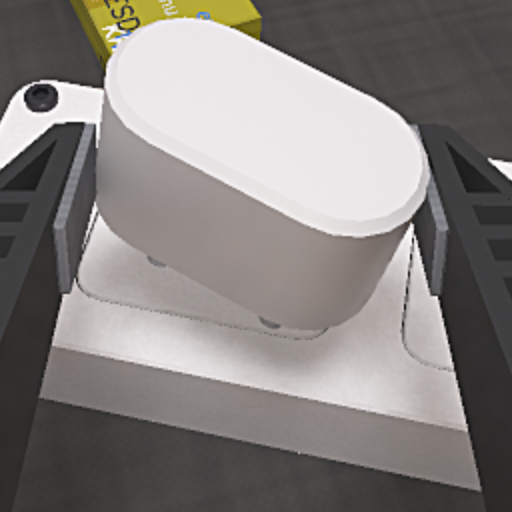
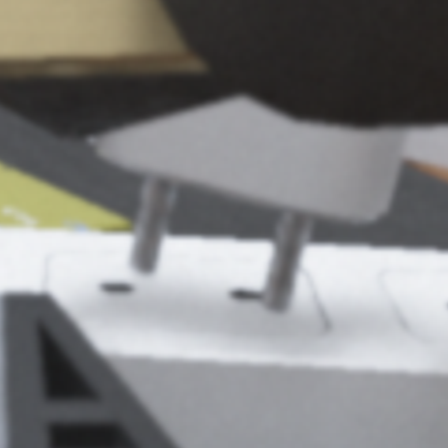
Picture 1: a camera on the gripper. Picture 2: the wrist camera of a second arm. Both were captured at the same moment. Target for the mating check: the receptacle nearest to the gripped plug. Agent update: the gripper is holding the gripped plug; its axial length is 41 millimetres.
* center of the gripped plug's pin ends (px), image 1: (215, 286)
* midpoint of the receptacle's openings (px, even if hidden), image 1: (219, 232)
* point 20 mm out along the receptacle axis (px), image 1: (221, 154)
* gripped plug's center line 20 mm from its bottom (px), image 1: (238, 212)
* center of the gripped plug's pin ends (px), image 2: (206, 289)
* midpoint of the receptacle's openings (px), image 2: (181, 290)
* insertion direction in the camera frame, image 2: [-0.04, 0.95, 0.32]
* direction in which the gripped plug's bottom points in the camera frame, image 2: [-0.18, 0.93, 0.33]
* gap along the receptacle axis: 5 mm
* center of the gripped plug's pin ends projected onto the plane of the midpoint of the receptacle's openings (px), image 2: (203, 323)
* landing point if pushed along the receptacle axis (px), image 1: (215, 303)
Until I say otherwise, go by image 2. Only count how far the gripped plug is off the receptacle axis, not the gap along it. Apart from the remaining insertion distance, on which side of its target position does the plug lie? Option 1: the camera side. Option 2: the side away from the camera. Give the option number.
1
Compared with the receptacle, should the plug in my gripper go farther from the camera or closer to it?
It should go farther from the camera.
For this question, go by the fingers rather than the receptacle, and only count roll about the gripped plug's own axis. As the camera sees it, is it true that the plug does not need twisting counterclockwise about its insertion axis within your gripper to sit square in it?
No
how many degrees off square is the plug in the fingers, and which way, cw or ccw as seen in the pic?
26° cw
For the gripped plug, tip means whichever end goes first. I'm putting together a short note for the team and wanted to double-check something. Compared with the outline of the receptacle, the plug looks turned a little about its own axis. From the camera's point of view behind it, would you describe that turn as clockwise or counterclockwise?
Clockwise
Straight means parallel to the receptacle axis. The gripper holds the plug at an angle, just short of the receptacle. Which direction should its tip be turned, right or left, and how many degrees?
Right, 8 degrees
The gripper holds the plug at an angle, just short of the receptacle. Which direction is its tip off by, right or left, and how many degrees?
Left, 8 degrees
